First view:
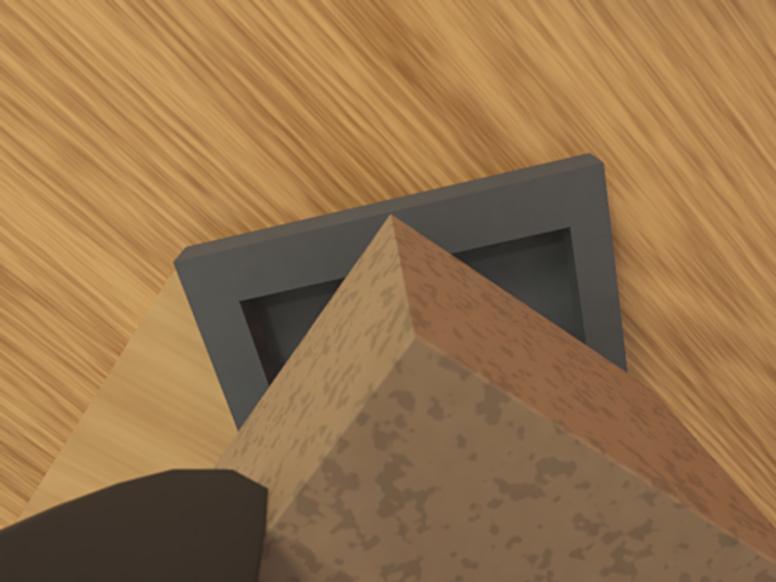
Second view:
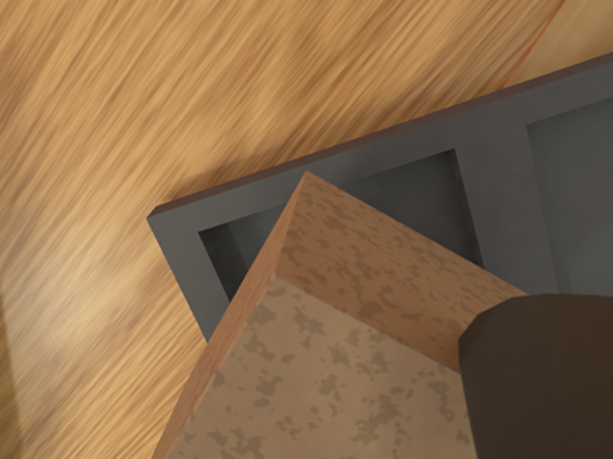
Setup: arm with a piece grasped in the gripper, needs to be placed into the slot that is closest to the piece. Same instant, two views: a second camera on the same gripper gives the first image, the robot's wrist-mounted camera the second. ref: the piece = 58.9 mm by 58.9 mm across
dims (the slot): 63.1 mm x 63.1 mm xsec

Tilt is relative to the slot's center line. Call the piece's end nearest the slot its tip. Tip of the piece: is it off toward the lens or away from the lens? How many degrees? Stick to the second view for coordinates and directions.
Away from the lens, 2°
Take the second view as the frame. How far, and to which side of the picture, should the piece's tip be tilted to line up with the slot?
3° to the left
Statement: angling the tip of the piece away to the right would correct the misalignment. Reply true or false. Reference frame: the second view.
false
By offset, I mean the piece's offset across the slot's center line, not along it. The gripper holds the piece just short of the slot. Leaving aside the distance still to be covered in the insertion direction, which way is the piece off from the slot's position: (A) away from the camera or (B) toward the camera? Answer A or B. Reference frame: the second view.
A
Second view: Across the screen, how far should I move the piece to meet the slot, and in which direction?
3 mm to the right
